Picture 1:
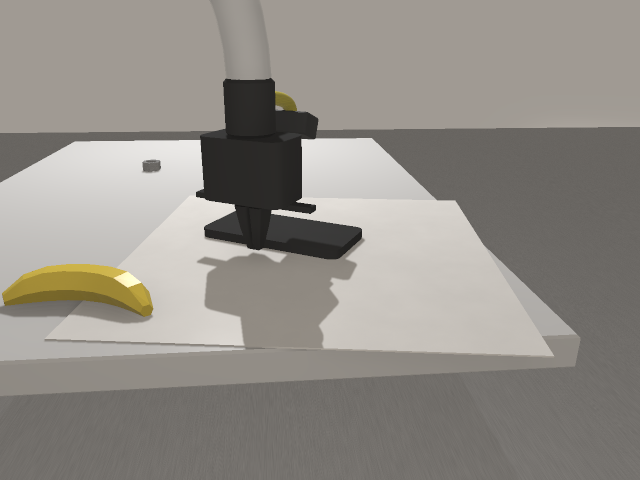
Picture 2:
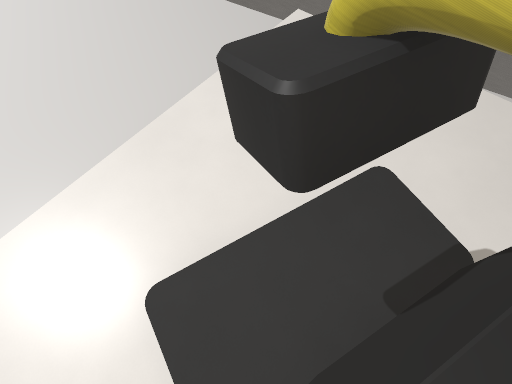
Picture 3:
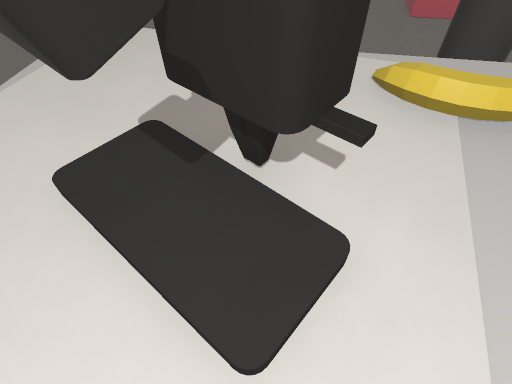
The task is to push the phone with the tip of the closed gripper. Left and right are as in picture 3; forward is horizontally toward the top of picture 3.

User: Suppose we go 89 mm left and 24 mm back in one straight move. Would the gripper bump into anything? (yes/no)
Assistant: yes
